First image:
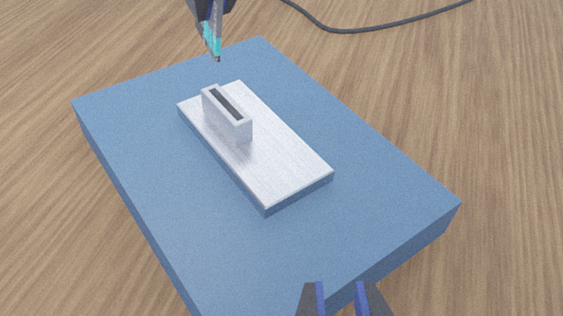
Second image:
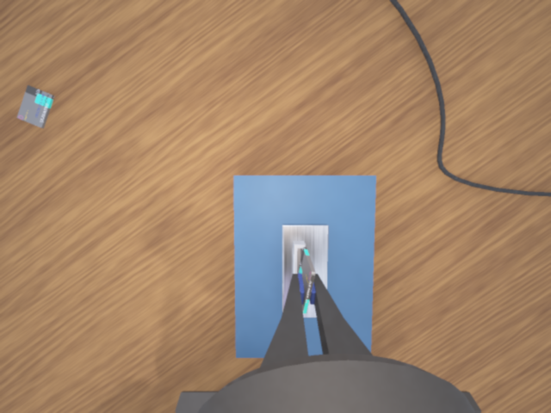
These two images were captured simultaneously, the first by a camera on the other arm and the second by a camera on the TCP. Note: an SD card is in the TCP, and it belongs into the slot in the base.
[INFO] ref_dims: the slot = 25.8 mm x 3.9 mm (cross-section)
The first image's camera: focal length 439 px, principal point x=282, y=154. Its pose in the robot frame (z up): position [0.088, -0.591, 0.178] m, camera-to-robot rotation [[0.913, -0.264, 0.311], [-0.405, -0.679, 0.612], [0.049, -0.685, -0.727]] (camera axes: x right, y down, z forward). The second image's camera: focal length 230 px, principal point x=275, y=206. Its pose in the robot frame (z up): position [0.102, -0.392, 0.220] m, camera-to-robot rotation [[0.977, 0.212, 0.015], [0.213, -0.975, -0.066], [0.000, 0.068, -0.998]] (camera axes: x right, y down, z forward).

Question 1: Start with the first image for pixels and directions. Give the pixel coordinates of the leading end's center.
x=207, y=44
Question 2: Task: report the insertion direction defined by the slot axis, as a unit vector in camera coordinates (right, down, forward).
[-0.05, 0.69, 0.73]
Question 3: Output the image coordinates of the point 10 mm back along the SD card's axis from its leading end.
x=207, y=24
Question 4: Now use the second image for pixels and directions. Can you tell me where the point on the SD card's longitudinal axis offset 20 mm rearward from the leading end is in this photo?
x=305, y=280
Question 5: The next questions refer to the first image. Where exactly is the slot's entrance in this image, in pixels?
x=225, y=103
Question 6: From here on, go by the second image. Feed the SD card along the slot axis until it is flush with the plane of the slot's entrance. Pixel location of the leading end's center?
x=297, y=252
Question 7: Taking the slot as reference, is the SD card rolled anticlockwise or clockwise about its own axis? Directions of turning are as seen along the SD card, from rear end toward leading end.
Clockwise
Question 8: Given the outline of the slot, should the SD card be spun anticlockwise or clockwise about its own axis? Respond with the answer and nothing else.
Anticlockwise
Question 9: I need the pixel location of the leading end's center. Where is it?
x=301, y=264
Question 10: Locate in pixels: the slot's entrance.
x=299, y=264
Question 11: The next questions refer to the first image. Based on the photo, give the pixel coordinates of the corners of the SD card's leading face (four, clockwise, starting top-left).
x=195, y=26, x=199, y=25, x=220, y=62, x=215, y=63
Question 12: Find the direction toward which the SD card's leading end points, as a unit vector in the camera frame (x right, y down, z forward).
[-0.15, 0.59, 0.79]
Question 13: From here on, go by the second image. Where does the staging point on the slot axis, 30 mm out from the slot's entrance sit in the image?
x=304, y=279
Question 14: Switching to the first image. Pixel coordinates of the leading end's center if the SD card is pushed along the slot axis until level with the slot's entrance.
x=211, y=94
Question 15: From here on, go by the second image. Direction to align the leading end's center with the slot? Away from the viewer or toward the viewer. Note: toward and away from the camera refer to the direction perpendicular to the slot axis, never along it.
Away
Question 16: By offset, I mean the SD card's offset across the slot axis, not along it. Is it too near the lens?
Yes
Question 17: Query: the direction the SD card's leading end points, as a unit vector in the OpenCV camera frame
[-0.02, -0.22, 0.98]
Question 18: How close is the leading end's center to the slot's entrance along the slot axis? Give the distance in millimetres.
27 mm
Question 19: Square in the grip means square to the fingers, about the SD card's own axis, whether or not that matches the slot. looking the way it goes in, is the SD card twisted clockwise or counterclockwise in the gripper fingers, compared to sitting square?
clockwise
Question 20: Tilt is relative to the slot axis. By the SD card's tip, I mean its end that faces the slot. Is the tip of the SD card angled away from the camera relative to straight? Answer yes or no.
no
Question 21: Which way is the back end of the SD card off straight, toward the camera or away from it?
Away from the camera, by 9°.
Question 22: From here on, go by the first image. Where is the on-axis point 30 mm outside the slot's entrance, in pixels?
x=222, y=46
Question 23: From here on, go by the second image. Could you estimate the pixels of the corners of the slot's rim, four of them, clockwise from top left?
x=297, y=248, x=302, y=248, x=302, y=281, x=297, y=281
